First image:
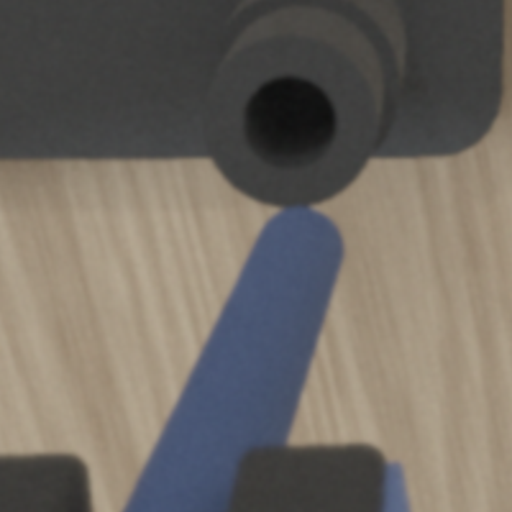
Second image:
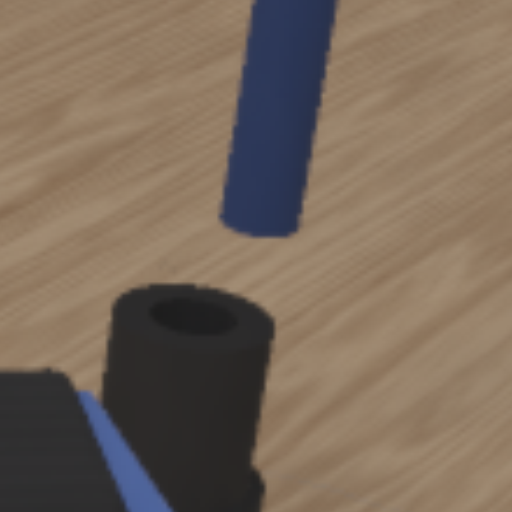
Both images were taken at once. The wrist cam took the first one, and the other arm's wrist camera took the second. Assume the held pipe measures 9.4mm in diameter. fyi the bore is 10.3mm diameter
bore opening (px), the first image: (289, 122)
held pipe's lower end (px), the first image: (300, 250)
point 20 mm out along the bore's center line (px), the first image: (275, 161)
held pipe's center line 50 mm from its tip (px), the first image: (249, 378)
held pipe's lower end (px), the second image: (259, 221)
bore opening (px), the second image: (193, 316)
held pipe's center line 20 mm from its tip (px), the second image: (284, 68)
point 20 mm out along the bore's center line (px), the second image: (217, 162)
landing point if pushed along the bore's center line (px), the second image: (248, 289)
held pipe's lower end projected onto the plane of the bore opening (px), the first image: (305, 229)

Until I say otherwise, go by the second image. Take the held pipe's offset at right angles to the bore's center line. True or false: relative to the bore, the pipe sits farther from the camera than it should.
True

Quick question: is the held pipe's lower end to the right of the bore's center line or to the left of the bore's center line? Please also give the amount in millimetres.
right, 6 mm

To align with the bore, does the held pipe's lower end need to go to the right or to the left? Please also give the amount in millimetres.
left, 6 mm
